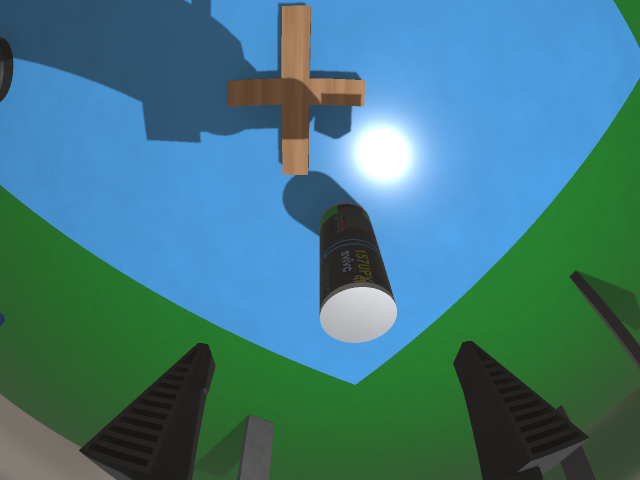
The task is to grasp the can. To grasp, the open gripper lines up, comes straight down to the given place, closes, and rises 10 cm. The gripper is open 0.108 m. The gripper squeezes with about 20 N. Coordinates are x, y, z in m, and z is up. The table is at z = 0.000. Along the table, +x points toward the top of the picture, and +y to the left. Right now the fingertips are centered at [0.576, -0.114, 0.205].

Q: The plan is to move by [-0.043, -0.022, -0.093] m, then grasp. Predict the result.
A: It's held firmly, and lifts cleanly.
